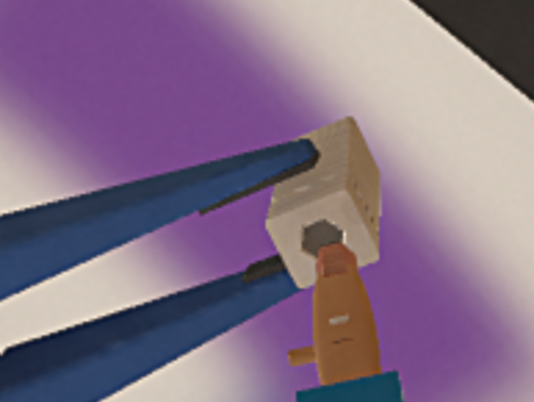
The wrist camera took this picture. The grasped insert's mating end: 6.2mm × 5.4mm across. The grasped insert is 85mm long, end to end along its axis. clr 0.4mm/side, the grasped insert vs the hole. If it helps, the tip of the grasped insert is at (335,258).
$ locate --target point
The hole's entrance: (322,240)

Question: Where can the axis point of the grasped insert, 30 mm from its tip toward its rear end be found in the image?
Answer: (351,387)

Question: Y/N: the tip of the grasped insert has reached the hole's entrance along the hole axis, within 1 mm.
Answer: No

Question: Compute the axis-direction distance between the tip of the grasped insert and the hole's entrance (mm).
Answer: 6.4 mm

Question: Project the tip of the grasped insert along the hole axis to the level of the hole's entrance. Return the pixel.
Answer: (337,239)

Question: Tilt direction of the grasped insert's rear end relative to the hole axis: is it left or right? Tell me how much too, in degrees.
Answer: Right, 7°

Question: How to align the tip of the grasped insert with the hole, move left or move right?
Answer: Left

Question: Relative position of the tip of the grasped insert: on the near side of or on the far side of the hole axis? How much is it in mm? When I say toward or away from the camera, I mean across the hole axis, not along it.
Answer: Near side, 0.5 mm

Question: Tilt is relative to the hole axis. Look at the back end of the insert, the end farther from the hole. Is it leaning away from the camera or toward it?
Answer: Away

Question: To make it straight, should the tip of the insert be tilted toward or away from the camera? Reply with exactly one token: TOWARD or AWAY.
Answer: AWAY

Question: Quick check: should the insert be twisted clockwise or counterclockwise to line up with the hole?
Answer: counterclockwise

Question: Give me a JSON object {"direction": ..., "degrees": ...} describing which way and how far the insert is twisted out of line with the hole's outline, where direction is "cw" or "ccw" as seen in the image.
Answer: {"direction": "cw", "degrees": 11}
